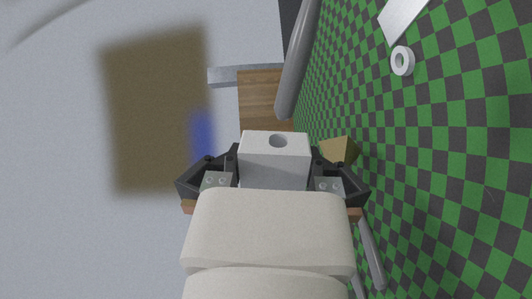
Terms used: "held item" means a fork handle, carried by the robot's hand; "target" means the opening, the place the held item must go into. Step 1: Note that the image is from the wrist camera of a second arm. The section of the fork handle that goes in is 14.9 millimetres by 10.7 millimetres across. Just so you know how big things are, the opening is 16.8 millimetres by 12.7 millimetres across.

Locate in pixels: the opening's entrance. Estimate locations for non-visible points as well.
(278, 140)

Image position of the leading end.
(281, 117)

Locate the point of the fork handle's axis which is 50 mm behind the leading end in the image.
(303, 36)

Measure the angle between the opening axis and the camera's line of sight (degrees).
55 deg

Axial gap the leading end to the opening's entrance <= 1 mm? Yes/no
no

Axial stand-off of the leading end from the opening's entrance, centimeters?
2.00 cm

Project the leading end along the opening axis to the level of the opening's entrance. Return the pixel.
(280, 143)

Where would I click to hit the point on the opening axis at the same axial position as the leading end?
(279, 114)

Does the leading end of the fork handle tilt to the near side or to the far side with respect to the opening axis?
far side

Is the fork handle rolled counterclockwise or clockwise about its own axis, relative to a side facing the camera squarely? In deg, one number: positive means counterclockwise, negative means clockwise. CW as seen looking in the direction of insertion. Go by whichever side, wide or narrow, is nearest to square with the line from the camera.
22

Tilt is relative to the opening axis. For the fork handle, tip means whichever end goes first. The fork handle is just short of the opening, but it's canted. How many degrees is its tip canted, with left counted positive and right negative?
+11°

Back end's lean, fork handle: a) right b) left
a

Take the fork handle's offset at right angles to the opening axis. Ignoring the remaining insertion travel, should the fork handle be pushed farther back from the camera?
Yes.

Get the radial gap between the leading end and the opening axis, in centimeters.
0.40 cm
